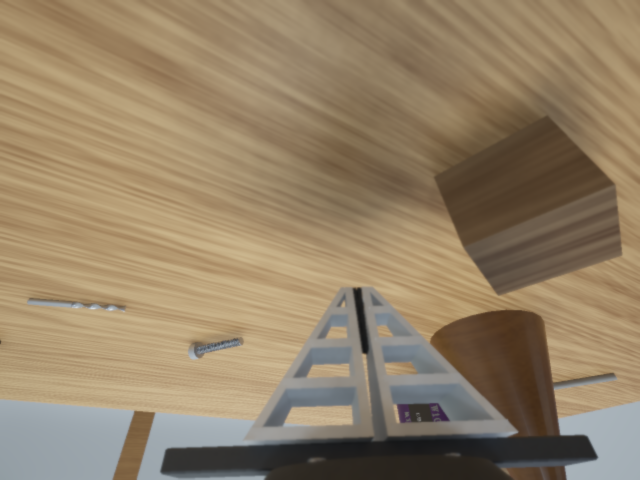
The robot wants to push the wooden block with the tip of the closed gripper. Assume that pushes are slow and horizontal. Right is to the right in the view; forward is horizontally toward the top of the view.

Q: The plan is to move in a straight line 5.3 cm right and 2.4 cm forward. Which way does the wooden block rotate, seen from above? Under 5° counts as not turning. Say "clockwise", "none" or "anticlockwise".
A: anticlockwise
